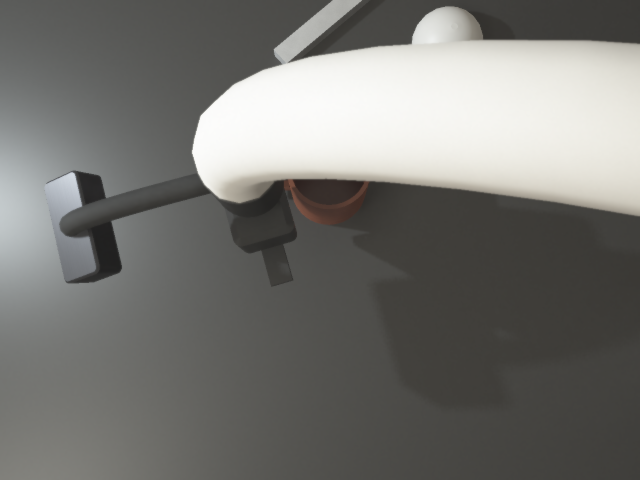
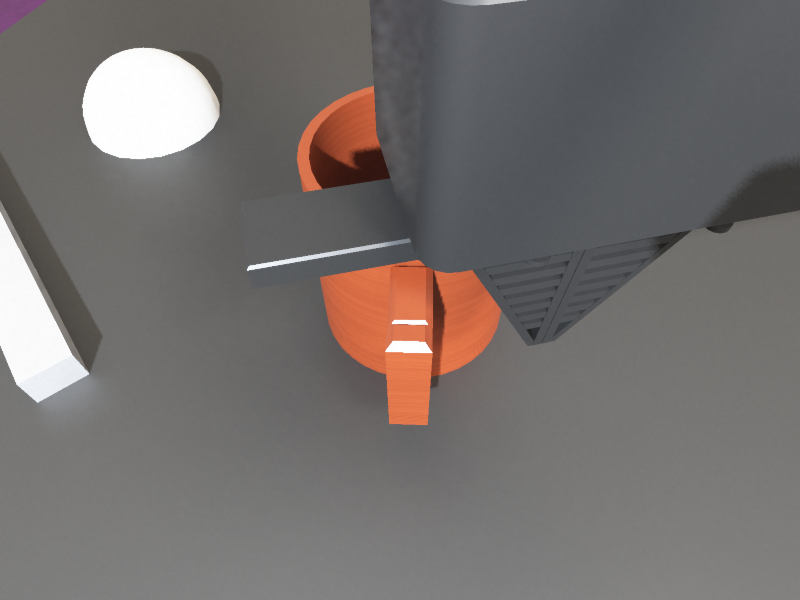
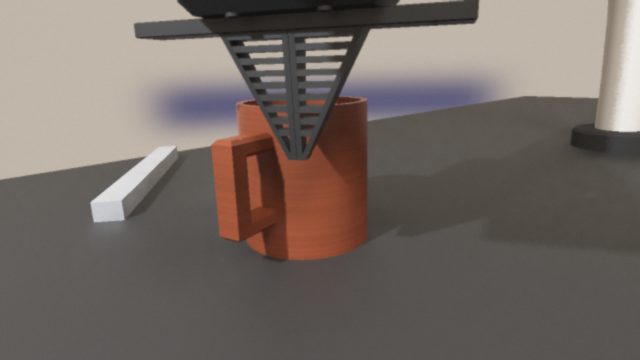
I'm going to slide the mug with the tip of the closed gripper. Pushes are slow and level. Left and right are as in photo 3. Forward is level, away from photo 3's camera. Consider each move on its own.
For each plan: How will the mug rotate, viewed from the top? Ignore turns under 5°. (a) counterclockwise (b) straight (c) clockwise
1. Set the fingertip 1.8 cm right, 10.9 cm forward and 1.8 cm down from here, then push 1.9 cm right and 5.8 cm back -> c
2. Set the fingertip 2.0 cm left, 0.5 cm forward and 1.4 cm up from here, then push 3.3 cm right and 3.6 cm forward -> a
